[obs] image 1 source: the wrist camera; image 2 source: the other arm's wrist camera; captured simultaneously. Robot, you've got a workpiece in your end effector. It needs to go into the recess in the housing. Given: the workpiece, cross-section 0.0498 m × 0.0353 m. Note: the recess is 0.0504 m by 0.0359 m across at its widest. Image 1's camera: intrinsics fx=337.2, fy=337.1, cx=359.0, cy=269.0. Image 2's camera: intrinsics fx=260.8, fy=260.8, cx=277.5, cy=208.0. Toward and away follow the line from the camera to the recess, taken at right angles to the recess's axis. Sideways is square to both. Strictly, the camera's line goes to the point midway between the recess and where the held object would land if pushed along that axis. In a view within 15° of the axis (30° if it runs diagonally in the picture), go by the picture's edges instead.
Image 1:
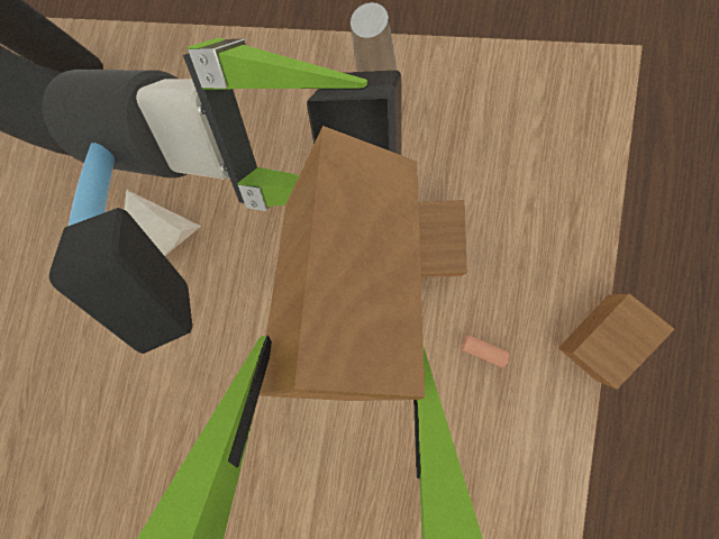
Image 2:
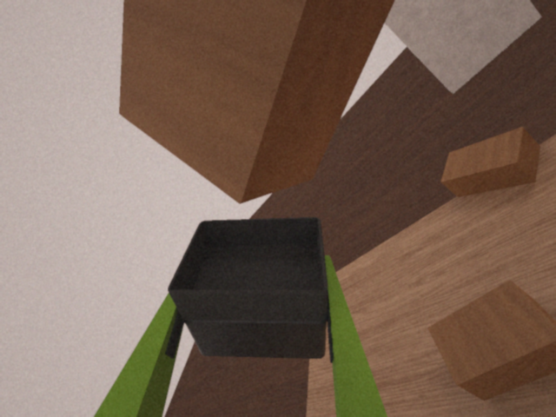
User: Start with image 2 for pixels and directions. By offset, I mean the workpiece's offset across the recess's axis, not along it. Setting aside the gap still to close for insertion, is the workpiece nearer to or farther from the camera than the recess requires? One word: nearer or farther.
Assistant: farther

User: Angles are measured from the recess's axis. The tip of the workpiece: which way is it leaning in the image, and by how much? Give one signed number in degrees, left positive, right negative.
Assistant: 25°

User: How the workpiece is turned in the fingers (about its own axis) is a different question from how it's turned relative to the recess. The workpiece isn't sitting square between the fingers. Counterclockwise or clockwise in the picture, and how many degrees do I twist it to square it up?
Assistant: Counterclockwise, 32°

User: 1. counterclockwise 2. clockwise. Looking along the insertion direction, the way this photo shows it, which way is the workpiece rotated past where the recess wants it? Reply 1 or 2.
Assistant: 2

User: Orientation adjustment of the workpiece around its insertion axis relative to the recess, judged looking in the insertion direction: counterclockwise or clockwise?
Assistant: counterclockwise

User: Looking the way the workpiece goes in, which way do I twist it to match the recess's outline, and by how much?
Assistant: Counterclockwise, 33°

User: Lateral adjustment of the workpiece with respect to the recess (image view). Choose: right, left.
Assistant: Right

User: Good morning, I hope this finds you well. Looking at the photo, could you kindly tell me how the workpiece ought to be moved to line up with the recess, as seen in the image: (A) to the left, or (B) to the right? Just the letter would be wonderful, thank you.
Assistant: B
